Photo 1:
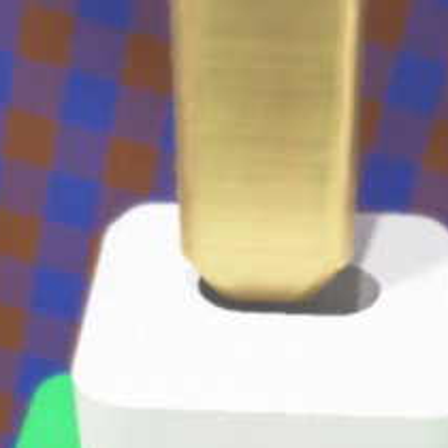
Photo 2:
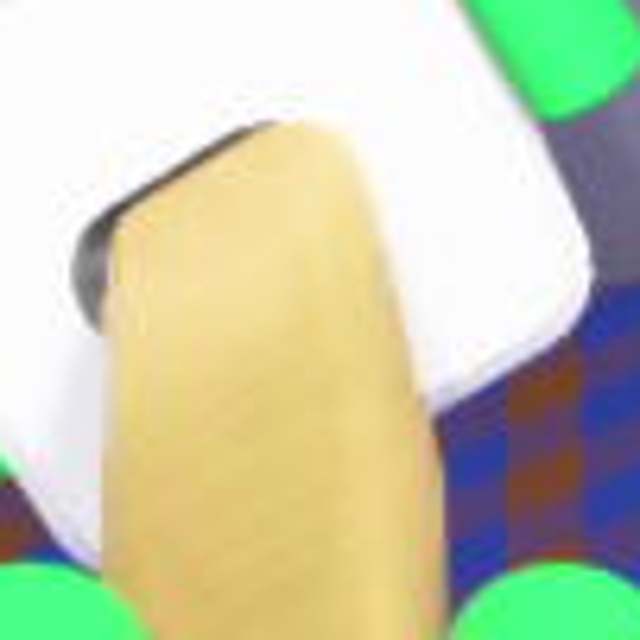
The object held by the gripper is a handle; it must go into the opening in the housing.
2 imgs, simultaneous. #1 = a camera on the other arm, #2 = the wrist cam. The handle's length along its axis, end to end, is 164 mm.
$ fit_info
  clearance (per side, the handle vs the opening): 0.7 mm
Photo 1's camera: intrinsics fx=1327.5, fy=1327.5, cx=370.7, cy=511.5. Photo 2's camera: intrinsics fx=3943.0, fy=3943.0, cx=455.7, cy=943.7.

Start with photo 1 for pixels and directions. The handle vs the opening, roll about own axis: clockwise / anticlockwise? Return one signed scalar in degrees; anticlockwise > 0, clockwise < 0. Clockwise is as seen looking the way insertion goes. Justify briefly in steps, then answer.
Across its leading end, its midline runs from (215, 285) to (316, 290)
Matched to the opening, that would run from (215, 285) to (316, 289)
So it's rolled about 0°
Answer: 0
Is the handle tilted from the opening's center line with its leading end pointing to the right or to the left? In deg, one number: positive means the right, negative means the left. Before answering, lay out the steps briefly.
Leading end at (265, 287)
20 mm back along its center line: (267, 78)
If it were straight, that would be at (267, 82)
The difference has a component of 0.1 px to the right
At about 12.07 px/mm, that's 0.1 / 12.07 = 0.0 mm
Its rear end leans asin(0.0 / 20) = 0° that way
Answer: 0
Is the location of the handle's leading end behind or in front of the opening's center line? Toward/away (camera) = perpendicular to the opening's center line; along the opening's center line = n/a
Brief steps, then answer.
Leading end at (265, 287), opening at (289, 287)
Gap along the axis ≈ 0.2 mm
Pushed straight in, it lands at (265, 290)
Its miss has a component of 3.7 px toward the viewer
Scale that way ≈ 5.89 px/mm
Offset = 3.7 / 5.89 = 0.6 mm
Answer: In front
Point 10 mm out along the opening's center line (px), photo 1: (291, 190)
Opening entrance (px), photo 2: (209, 239)
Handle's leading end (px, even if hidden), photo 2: (235, 210)
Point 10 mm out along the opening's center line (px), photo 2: (209, 276)
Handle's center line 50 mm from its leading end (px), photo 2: (263, 458)
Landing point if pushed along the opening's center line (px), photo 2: (235, 209)
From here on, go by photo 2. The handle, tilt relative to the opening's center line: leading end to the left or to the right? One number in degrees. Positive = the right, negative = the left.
-1
